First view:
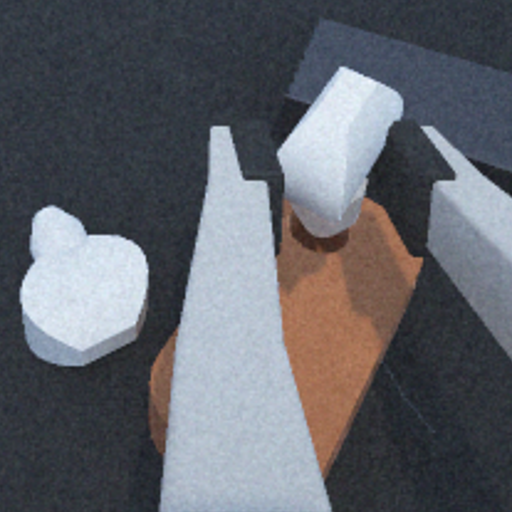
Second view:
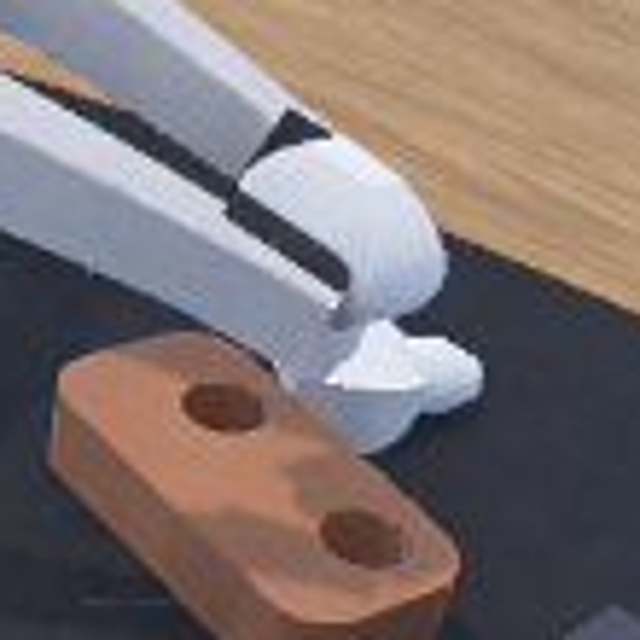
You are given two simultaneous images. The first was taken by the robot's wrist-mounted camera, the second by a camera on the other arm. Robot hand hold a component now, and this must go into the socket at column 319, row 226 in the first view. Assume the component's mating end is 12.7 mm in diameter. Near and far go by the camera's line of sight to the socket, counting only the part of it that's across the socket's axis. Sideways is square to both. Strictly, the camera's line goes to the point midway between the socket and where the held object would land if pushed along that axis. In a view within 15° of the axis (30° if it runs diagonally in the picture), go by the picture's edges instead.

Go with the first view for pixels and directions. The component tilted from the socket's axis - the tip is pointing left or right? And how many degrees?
0°
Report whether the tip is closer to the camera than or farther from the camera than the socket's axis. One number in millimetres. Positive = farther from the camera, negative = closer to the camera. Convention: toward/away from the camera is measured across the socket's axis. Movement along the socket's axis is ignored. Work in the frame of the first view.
-15
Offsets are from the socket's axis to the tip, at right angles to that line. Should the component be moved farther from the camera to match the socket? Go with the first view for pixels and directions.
Yes
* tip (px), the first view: (320, 222)
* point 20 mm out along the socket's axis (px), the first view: (332, 165)
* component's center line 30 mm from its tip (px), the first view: (344, 111)
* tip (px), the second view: (306, 368)
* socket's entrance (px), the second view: (364, 537)
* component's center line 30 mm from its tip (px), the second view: (350, 183)
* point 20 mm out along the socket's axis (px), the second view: (396, 426)
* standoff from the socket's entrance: 21 mm
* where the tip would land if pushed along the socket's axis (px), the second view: (278, 484)
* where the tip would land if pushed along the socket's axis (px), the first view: (306, 286)
